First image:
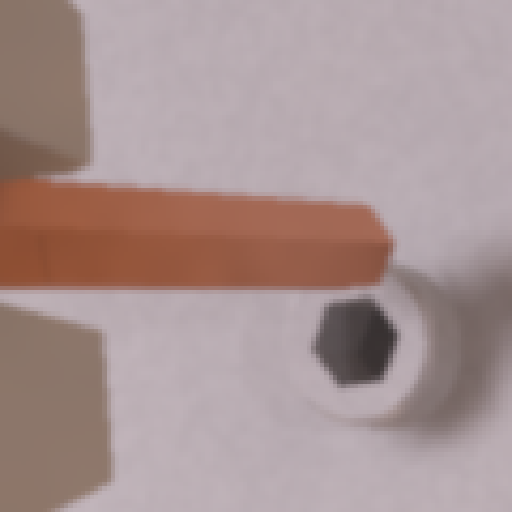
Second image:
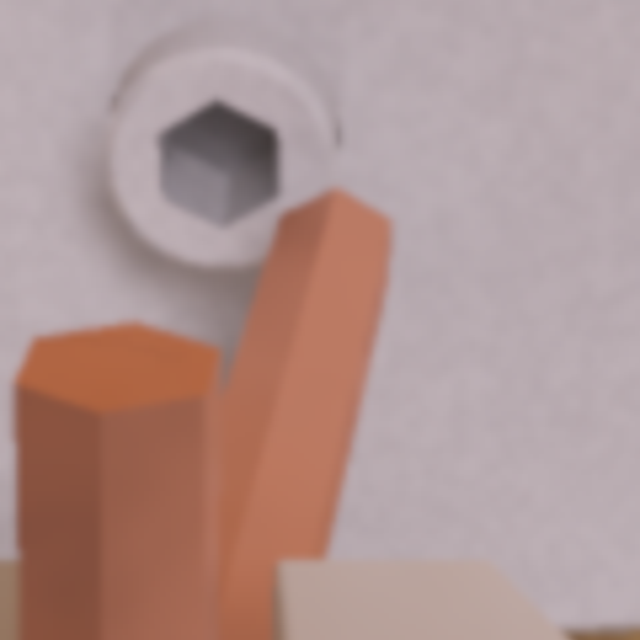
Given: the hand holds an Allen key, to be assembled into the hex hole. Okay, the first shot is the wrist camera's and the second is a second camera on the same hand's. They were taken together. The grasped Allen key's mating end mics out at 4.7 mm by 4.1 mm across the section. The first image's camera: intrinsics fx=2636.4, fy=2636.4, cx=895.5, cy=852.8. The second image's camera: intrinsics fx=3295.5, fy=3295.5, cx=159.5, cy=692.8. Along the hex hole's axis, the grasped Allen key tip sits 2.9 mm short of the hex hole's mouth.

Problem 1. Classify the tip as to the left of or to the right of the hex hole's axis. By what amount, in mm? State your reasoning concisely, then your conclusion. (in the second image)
Tip at (336, 243), hex hole at (219, 165)
Gap along the axis ≈ 2.9 mm
Pushed straight in, it lands at (337, 214)
Its miss has a component of 122.7 px right
Scale that way ≈ 26.89 px/mm
Offset = 122.7 / 26.89 = 4.6 mm
Answer: Right, 4.6 mm

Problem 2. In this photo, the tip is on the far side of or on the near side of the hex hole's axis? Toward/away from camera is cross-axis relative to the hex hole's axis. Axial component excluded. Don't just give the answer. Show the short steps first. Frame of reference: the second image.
The second image: tip at (336, 243), hex hole at (219, 165)
The first image: tip at (355, 247), hex hole at (355, 342)
Let g be the gap along the axis, d the offset away from the second image's camera, and s the offset to the right in the second image
s ≈ 4.6 mm
In the second image it looks 2.2 mm out along the axis: 0.36 g + 0.93 d - 0.05 s = 2.2
In the first image it looks 0.5 mm out along the axis: 0.43 g - 0.89 d + 0.12 s = 0.5
Solving: g = 2.9 mm, d = 1.5 mm
Answer: Far side

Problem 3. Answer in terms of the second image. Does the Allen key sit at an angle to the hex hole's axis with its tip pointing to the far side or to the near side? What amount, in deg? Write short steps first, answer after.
Tip at (336, 243)
20 mm back along its center line: (270, 485)
If it were straight, that would be at (321, 485)
The difference has a component of 6.2 px to the far side
At about 28.72 px/mm, that's 6.2 / 28.72 = 0.2 mm
Its tail end leans asin(0.2 / 20) = 1° that way, so its tip points to the near side
Answer: Near side, 1°
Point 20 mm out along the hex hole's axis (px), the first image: (162, 314)
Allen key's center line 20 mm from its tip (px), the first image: (162, 240)
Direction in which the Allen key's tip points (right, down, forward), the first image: [0.23, -0.20, 0.95]
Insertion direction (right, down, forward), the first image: [0.24, -0.12, 0.96]
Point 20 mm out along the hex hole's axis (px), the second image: (186, 389)
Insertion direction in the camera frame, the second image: [0.07, -0.50, 0.87]
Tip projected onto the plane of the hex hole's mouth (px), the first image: (379, 252)
